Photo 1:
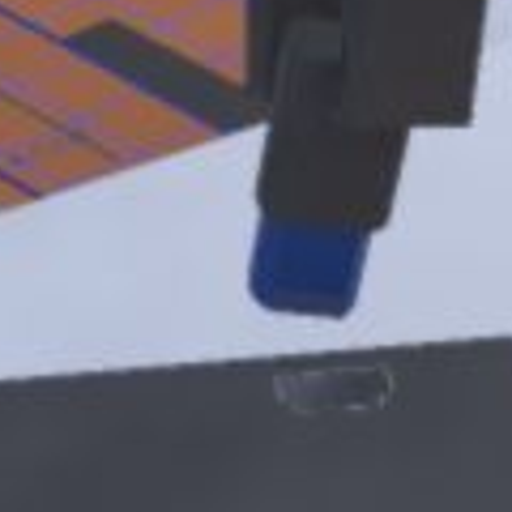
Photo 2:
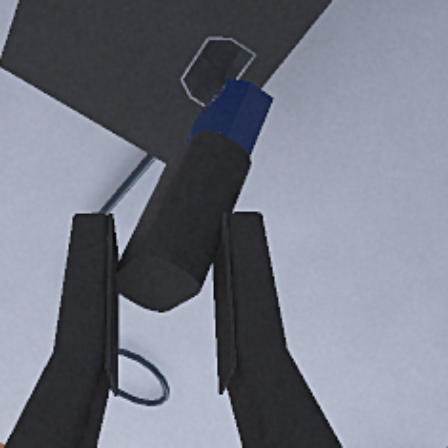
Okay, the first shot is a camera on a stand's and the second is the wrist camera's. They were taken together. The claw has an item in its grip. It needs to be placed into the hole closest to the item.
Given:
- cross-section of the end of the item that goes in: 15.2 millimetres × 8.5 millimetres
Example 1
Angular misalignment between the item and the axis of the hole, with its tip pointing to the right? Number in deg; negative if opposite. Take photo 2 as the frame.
5

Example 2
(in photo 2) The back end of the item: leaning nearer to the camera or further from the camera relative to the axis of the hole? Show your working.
If it were straight, the item would be seen about 36° from end-on
It's seen about 46° from end-on
Its back end leans 46 - 36 = 10° further from the camera, so its tip points nearer to the camera
Final answer: further

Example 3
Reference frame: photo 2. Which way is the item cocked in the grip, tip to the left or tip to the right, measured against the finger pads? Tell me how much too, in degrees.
right, 22°

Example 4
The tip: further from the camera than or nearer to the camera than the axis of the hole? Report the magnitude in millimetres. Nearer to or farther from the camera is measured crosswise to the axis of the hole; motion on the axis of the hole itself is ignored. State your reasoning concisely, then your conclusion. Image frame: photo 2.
Photo 2: tip at [233, 106], hole at [213, 71]
Photo 1: tip at [301, 299], hole at [335, 389]
Let g be the gap along the axis, d the offset away from photo 2's camera, and s the offset to the right in photo 2
s ≈ 5.7 mm
In photo 2 it looks 4.6 mm out along the axis: 0.55 g + 0.83 d - 0.03 s = 4.6
In photo 1 it looks 12.6 mm out along the axis: 0.82 g + 0.22 d + 0.52 s = 12.6
Solving: g = 12.4 mm, d = -2.5 mm
Final answer: nearer, 2.5 mm

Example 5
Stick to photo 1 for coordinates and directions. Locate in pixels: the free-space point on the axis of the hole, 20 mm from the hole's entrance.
[333, 269]

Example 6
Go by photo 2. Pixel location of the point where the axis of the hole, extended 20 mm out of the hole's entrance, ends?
[192, 131]

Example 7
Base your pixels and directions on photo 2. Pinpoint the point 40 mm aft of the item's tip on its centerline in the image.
[155, 280]

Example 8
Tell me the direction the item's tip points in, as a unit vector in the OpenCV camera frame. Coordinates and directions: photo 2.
[0.36, -0.82, 0.45]

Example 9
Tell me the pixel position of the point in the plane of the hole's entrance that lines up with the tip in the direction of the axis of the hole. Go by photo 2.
[244, 70]

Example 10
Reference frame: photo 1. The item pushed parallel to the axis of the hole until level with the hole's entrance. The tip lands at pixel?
[303, 372]
